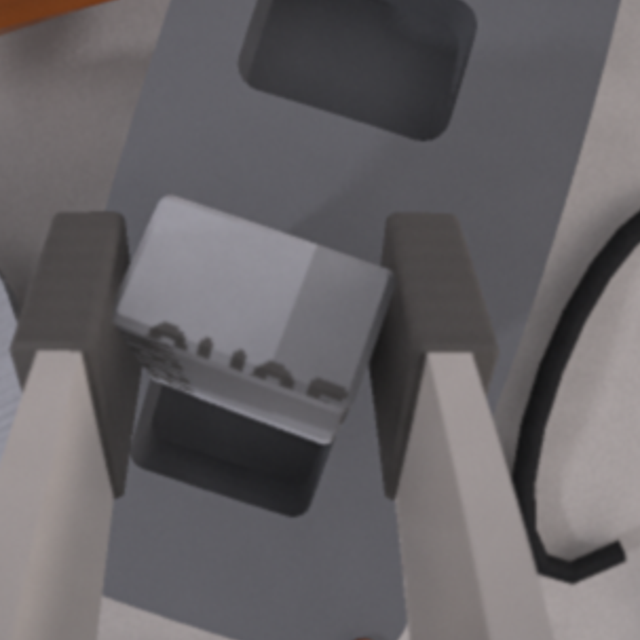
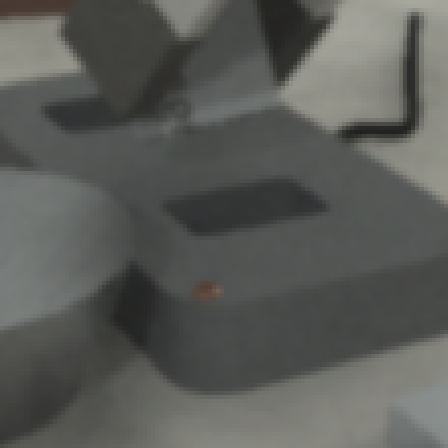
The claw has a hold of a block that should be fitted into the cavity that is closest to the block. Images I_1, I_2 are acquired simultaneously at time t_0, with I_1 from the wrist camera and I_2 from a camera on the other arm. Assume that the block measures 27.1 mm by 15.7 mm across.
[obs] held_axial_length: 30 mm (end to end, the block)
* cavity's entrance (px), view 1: (232, 440)
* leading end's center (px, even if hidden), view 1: (258, 361)
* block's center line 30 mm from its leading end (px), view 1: (252, 294)
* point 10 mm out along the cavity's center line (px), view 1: (224, 459)
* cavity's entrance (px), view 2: (245, 205)
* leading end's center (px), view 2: (210, 127)
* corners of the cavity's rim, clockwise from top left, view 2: (156, 202), (287, 176), (336, 209), (199, 239)
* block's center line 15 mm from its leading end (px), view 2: (192, 57)
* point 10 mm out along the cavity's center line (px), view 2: (247, 159)
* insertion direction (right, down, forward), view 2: [-0.02, 0.80, 0.61]
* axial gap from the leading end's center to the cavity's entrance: 11.2 mm
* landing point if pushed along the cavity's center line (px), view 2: (210, 177)
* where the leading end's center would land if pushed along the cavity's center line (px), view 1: (263, 347)
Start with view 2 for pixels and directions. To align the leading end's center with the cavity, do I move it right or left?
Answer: right
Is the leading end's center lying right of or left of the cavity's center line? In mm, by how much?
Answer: left, 7.3 mm
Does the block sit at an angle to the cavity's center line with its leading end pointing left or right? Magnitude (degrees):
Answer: right, 15°
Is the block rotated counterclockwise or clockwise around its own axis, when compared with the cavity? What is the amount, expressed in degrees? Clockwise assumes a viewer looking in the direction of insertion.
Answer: clockwise, 2°
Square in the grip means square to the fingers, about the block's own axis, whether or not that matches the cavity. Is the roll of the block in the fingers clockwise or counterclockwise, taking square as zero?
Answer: clockwise
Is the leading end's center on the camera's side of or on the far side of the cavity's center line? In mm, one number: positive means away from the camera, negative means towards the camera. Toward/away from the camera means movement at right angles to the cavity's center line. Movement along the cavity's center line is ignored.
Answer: +13.9
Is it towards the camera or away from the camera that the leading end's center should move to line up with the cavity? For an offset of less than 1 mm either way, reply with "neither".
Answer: towards
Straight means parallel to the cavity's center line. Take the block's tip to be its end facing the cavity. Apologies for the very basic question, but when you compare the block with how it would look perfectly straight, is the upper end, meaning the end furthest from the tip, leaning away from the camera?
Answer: Yes
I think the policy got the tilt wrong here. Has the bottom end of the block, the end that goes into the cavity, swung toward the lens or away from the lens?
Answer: toward
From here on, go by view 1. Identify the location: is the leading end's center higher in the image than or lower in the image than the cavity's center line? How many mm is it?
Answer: higher, 14.9 mm
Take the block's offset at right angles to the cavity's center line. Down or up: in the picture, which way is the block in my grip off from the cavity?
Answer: up
